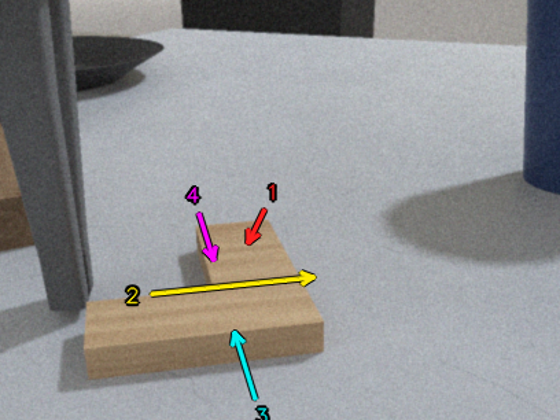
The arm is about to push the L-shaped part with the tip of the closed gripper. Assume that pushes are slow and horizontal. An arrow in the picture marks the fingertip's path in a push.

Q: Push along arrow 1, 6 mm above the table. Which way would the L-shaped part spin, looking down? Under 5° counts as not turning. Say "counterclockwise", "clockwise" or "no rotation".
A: no rotation

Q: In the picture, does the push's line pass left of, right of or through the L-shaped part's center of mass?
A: Through it

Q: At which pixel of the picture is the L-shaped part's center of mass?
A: (222, 295)

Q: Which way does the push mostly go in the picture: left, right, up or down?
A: down

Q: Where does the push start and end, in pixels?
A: From (264, 210) to (248, 242)
